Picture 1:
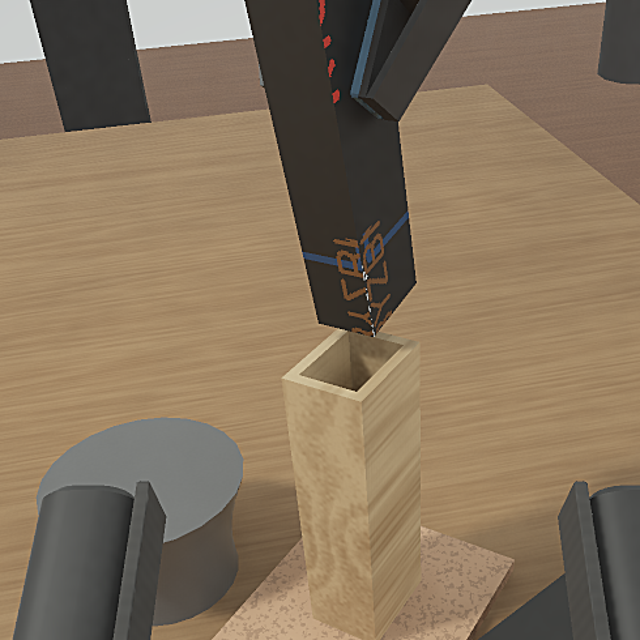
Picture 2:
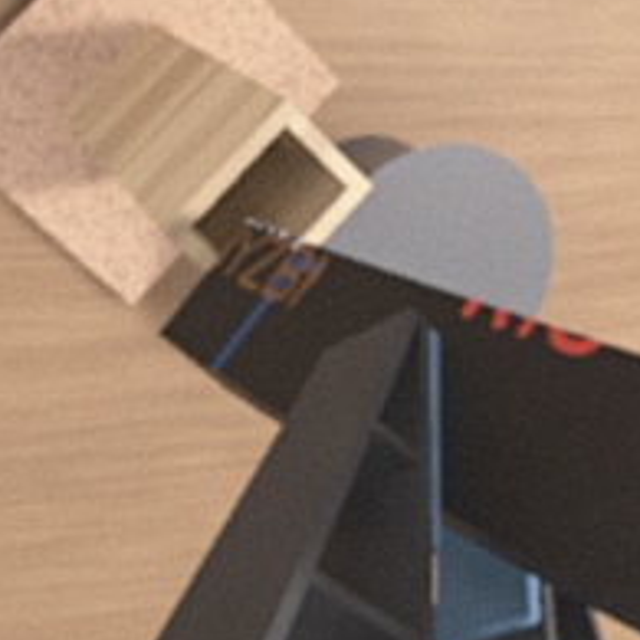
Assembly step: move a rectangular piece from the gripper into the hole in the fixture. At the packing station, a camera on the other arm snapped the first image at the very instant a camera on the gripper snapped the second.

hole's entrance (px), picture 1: (352, 359)
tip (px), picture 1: (368, 303)
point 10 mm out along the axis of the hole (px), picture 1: (349, 319)
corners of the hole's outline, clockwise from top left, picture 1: (298, 374), (348, 330), (403, 344), (356, 391)
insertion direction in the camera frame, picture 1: [0.05, 0.77, 0.63]
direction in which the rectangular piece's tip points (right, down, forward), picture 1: [0.14, 0.67, 0.73]
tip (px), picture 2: (237, 306)
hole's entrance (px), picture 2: (270, 208)
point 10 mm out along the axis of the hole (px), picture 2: (295, 229)
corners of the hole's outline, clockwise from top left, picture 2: (285, 124), (349, 188), (255, 290), (187, 229)
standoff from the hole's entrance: 0.65 cm
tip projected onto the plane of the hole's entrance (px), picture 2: (223, 290)
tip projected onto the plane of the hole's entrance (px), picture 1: (369, 328)
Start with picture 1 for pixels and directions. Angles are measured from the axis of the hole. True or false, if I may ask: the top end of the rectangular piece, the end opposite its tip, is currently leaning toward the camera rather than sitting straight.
True
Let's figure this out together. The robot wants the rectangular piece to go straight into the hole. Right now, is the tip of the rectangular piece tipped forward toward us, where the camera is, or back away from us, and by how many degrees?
Back away from us, 8 degrees.
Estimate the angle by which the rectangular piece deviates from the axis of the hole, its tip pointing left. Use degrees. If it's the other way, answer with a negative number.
-6
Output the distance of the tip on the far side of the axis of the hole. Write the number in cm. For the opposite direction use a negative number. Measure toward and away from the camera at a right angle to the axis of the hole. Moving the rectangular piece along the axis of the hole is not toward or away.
1.31
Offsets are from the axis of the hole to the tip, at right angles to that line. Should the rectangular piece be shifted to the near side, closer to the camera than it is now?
Yes
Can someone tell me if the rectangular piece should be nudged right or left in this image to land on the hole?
It should be nudged left.
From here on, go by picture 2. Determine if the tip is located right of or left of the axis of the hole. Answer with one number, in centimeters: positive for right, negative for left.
-0.77
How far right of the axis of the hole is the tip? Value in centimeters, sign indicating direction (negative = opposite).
-0.77
